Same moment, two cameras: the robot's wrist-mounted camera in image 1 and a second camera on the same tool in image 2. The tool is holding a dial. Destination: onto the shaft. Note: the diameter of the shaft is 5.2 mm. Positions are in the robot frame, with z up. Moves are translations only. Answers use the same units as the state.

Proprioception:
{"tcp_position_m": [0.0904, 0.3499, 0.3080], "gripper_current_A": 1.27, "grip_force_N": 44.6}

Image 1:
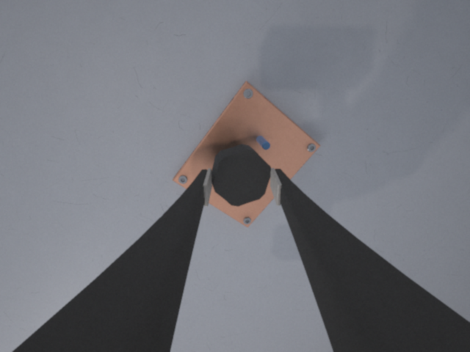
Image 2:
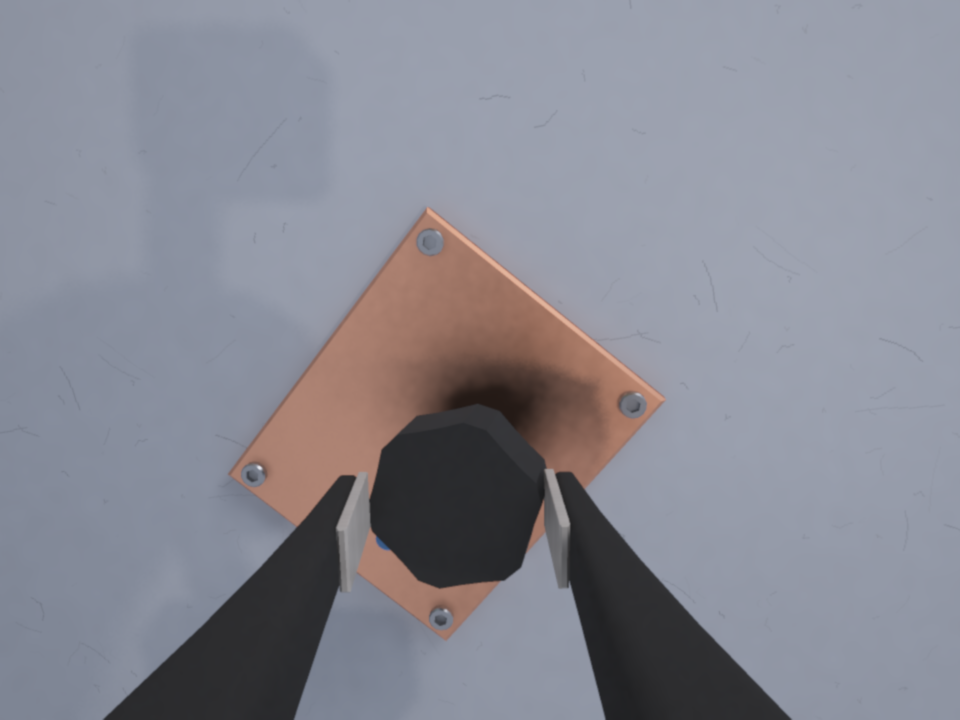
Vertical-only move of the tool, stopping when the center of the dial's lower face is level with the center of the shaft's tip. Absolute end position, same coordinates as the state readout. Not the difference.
[0.0904, 0.3499, 0.3059]
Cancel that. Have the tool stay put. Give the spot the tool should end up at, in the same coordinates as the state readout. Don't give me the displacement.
[0.0904, 0.3499, 0.3080]
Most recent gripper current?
1.27 A
